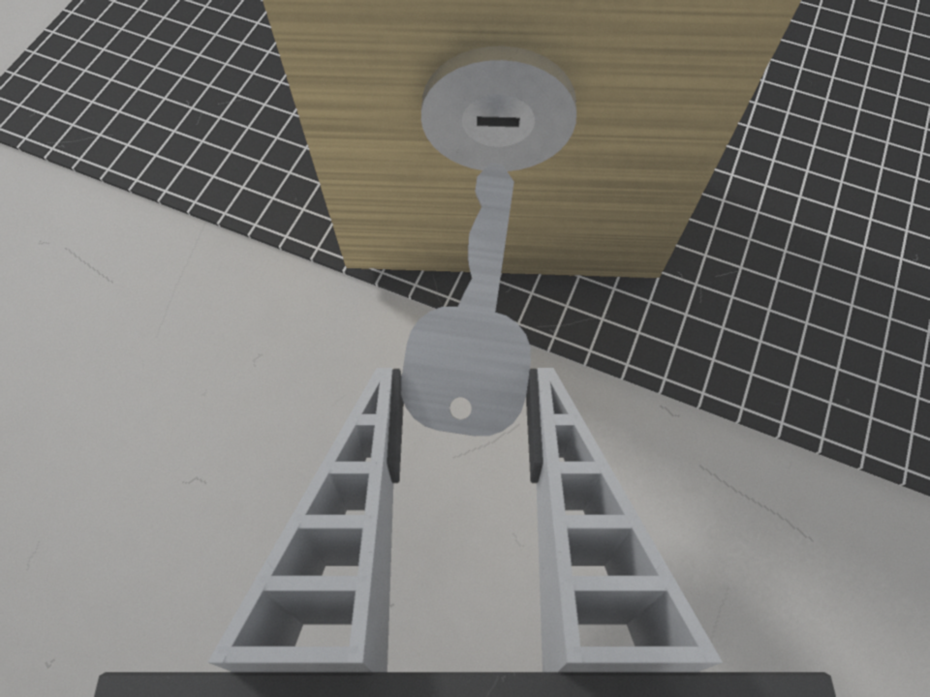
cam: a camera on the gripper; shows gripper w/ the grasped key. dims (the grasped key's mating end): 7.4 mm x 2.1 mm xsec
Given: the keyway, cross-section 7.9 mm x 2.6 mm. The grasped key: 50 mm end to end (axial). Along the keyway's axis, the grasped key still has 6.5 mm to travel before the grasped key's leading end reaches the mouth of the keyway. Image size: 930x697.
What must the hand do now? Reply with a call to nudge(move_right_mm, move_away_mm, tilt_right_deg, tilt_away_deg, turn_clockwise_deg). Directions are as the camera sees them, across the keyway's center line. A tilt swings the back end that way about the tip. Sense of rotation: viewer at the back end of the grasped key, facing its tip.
nudge(0.2, -4.3, 7, -20, 0)
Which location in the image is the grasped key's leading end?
[496, 165]
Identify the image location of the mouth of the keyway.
[498, 121]
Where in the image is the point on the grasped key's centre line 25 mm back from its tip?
[476, 296]
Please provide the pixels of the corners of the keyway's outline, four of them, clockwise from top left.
[476, 116], [520, 117], [519, 127], [476, 126]
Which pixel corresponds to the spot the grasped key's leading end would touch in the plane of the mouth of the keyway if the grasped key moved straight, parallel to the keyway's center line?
[496, 137]
